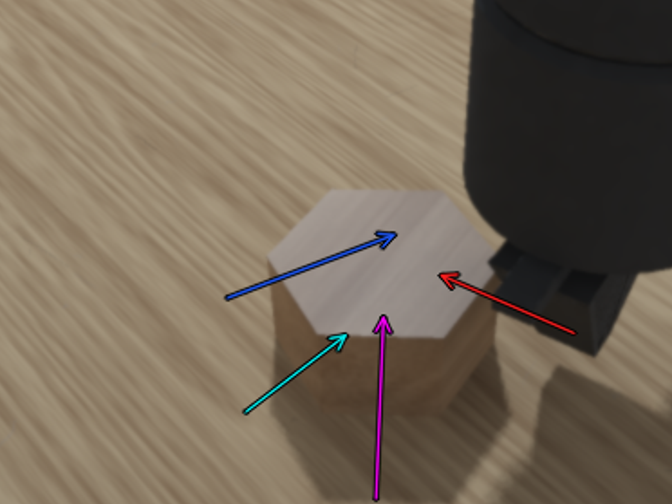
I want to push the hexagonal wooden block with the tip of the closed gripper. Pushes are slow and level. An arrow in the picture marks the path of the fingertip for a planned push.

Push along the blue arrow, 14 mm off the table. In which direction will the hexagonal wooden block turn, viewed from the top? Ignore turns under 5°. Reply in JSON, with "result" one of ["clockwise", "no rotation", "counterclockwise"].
{"result": "clockwise"}
